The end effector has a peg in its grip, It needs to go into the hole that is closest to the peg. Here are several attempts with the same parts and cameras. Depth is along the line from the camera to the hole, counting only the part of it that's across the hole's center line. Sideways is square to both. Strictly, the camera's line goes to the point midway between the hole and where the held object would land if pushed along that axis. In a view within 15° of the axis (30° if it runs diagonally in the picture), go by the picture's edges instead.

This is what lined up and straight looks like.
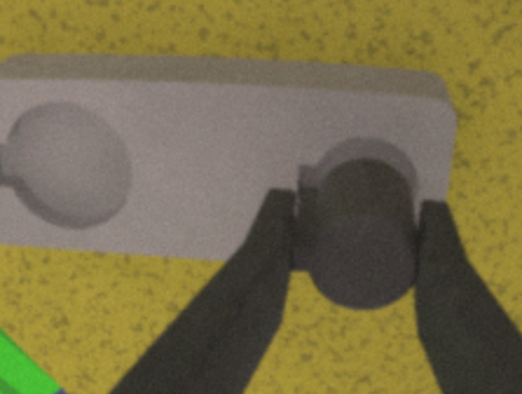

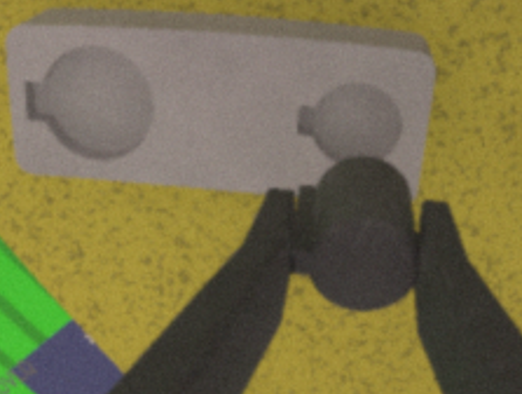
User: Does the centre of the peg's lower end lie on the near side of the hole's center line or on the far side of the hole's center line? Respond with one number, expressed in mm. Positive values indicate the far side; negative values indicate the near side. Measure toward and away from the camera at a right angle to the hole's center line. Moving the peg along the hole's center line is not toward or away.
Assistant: 2.5
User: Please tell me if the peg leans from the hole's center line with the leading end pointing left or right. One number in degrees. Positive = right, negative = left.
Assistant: -1
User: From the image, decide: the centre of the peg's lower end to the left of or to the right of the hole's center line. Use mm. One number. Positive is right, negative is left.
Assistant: 2.8
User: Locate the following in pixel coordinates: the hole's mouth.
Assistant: [356, 126]
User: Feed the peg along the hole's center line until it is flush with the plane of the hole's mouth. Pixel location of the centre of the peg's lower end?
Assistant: [364, 134]
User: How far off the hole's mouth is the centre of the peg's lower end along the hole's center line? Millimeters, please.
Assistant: 46.1 mm

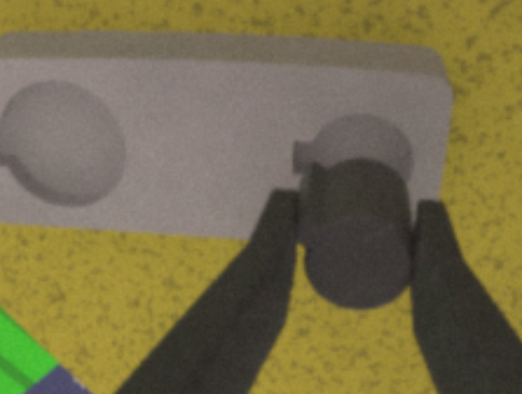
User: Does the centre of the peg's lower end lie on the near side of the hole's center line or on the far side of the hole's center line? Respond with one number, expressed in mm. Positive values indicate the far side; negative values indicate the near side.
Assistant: 5.6
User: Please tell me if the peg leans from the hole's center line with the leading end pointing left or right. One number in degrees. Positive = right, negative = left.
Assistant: 0
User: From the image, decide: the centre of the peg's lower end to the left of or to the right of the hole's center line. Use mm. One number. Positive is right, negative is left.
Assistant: 0.5
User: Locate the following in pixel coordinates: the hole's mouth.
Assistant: [360, 162]
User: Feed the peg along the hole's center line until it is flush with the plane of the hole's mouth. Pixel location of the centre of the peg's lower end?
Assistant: [362, 181]
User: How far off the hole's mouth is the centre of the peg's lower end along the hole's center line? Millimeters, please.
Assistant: 10.9 mm

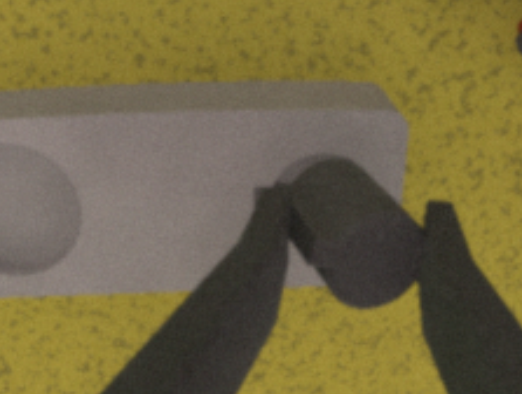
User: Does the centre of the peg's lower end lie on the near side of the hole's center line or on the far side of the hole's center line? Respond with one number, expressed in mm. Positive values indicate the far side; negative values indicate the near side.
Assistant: -4.1
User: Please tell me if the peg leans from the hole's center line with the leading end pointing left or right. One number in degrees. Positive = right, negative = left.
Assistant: -11
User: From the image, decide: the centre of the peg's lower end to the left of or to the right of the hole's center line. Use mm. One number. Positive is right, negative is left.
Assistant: 1.5
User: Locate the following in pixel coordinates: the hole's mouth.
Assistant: [321, 201]
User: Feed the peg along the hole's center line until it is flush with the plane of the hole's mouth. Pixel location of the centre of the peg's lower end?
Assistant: [322, 187]
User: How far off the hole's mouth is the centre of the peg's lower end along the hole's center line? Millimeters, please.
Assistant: 9.1 mm

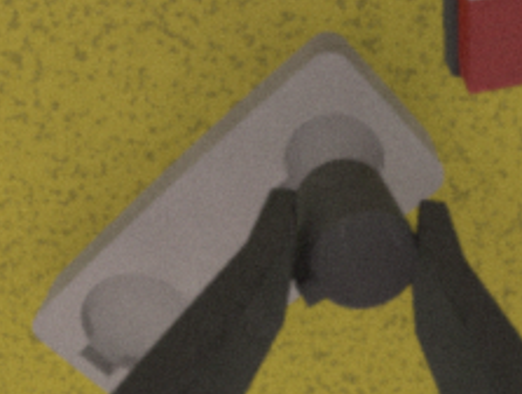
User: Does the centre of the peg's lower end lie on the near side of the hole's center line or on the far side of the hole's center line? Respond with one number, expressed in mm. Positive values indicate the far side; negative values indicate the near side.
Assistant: 2.5
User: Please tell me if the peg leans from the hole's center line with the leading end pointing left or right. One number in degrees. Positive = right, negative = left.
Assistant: -8
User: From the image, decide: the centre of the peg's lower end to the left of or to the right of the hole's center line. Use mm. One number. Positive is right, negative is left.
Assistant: 1.0
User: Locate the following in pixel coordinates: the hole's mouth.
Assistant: [334, 161]
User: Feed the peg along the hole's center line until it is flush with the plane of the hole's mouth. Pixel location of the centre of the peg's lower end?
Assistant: [338, 168]
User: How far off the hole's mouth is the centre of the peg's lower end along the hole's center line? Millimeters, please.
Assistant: 21.4 mm

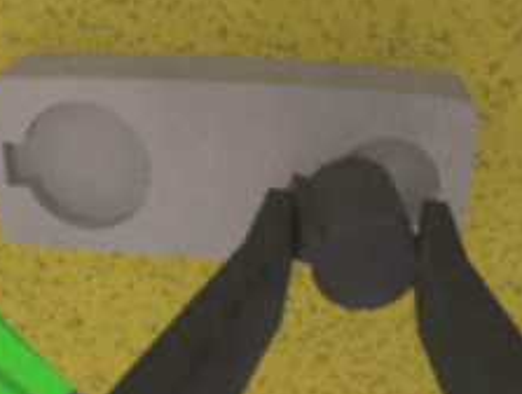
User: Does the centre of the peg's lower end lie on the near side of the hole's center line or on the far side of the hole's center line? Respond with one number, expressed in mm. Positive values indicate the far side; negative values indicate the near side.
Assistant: -0.7
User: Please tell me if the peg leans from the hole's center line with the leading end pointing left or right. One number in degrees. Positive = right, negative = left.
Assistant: -9
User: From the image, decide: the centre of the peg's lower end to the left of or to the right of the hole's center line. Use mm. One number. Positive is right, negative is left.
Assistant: -10.0
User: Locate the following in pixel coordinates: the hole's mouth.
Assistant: [387, 186]
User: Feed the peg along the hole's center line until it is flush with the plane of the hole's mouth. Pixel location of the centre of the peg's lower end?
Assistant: [349, 183]
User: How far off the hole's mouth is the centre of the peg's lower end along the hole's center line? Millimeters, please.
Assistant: 9.0 mm

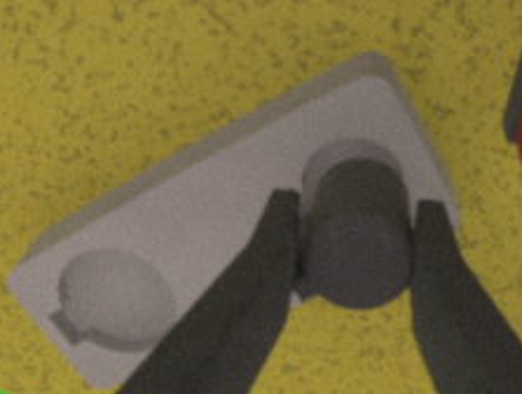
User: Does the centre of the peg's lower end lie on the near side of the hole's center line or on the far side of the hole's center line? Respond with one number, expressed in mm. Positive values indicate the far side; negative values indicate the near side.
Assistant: -1.3
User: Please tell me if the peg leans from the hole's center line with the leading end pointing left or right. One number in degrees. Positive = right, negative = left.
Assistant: 0
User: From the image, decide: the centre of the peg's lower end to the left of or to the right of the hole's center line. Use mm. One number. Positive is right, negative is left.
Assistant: 2.3
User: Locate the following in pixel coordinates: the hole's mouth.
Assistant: [353, 185]
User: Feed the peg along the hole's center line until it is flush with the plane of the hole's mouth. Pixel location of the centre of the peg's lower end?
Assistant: [361, 181]
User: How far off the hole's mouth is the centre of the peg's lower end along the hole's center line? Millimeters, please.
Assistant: 11.7 mm

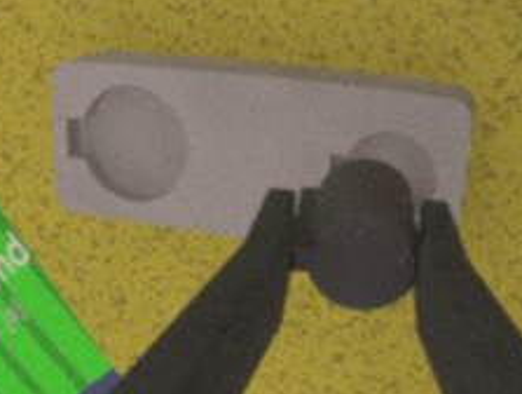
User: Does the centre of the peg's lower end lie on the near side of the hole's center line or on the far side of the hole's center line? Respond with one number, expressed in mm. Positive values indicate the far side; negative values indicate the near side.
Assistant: -1.6
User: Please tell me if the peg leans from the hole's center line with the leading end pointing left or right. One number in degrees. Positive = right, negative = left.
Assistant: -13
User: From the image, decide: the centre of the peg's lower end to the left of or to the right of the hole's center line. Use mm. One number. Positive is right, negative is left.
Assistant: -2.6
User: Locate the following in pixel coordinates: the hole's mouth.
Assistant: [388, 178]
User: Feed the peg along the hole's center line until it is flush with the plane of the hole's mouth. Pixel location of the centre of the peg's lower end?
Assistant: [383, 169]
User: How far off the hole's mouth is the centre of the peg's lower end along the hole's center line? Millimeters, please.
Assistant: 30.3 mm
